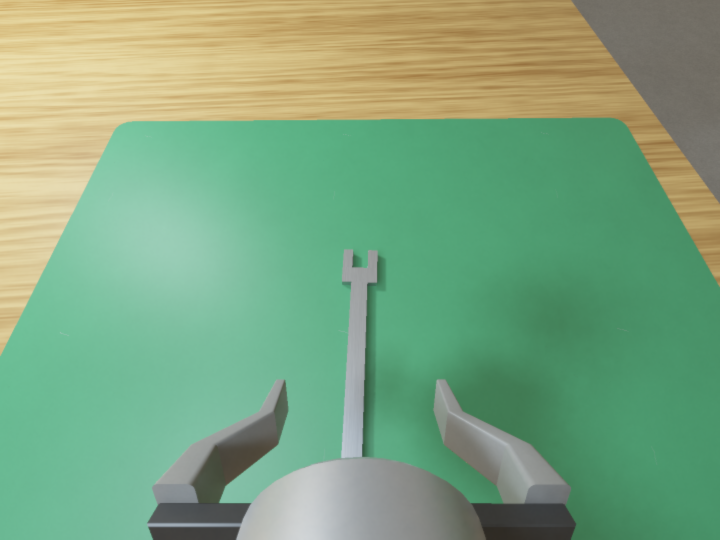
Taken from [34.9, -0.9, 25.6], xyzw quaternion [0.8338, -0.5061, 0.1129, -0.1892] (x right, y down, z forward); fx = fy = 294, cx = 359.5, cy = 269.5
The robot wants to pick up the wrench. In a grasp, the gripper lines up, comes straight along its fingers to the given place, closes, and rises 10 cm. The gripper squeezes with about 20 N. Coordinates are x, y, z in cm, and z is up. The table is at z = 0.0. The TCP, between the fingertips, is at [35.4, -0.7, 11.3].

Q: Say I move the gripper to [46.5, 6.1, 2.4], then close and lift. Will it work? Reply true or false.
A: false
